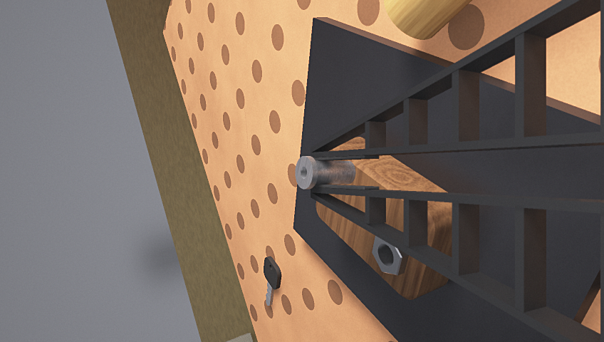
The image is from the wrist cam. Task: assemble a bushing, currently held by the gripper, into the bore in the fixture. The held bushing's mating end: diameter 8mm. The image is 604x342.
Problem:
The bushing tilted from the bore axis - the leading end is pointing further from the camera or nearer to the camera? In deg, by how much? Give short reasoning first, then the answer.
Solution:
Leading end at (348, 172)
10 mm back along its center line: (324, 172)
If it were straight, that would be at (324, 178)
The difference has a component of 1.3 px nearer to the camera
At about 1.63 px/mm, that's 1.3 / 1.63 = 0.8 mm
Its back end leans asin(0.8 / 10) = 5° that way, so its leading end points further from the camera
=> 5 deg further

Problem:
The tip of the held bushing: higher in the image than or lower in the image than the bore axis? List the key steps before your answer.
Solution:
Leading end at (348, 172), bore at (385, 254)
Gap along the axis ≈ 9.8 mm
Pushed straight in, it lands at (370, 167)
Its miss has a component of 88.2 px toward the top of the picture
Scale that way ≈ 2.82 px/mm
Offset = 88.2 / 2.82 = 31.3 mm
=> higher

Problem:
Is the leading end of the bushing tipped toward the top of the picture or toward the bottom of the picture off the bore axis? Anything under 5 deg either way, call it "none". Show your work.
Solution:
Leading end at (348, 172)
10 mm back along its center line: (324, 172)
If it were straight, that would be at (324, 178)
The difference has a component of 5.2 px toward the top of the picture
At about 2.98 px/mm, that's 5.2 / 2.98 = 1.7 mm
Its back end leans asin(1.7 / 10) = 10° that way, so its leading end points toward the bottom of the picture
=> down

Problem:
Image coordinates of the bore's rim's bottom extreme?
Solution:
(389, 266)

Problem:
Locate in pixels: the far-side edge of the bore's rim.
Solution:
(378, 255)

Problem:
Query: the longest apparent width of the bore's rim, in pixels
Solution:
24

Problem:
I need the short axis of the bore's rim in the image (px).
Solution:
14

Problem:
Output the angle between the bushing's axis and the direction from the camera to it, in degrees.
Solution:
52

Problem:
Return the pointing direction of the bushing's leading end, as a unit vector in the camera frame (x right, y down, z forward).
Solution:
[0.86, 0.00, 0.52]

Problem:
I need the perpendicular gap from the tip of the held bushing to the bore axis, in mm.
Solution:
32.1
